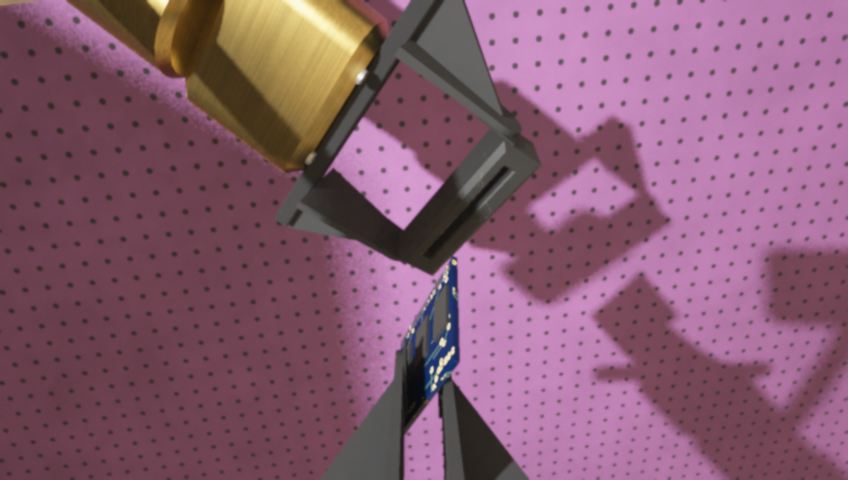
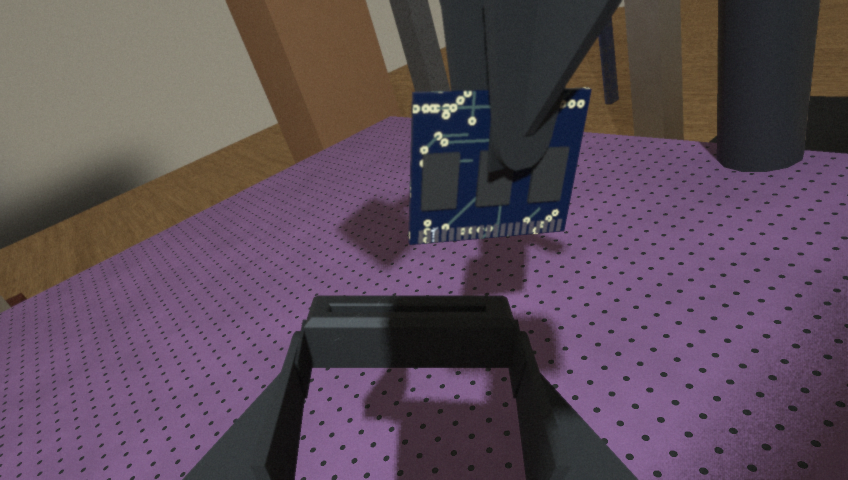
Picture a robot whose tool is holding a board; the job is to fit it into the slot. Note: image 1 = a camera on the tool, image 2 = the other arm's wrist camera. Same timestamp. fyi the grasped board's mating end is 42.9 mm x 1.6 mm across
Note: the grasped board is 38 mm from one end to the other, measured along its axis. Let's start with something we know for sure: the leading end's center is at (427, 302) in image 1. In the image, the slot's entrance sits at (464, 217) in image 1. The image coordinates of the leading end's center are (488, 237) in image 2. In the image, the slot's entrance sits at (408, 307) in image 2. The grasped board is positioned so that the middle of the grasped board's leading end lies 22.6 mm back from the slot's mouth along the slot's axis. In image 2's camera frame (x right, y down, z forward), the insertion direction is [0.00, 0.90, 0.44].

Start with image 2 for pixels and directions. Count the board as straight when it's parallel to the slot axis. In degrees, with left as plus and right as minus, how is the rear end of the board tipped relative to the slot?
-1.6°
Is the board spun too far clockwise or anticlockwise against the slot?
anticlockwise
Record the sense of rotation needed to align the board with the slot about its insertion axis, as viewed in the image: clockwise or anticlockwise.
clockwise
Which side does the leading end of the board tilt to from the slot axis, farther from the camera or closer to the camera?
farther
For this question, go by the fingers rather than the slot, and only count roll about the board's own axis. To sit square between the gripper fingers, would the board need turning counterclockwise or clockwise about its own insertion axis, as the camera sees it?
Counterclockwise
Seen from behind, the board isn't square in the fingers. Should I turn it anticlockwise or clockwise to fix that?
anticlockwise
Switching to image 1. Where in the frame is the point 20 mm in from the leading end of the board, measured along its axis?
(425, 352)
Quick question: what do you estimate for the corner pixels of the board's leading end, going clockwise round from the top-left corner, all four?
(452, 256), (457, 257), (406, 341), (401, 340)
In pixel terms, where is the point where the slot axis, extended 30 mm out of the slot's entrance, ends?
(472, 280)
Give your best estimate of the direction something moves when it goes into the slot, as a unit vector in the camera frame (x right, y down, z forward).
[0.00, -0.65, 0.76]
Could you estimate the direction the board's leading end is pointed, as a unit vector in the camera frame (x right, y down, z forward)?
[0.06, -0.64, 0.77]
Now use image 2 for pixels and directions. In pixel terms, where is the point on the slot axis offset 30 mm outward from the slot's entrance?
(407, 209)
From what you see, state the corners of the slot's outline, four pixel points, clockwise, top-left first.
(330, 304), (486, 304), (487, 311), (328, 311)
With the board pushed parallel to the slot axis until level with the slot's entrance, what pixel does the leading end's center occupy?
(483, 309)
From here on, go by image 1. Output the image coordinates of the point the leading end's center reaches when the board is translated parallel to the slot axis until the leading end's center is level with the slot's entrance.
(425, 255)
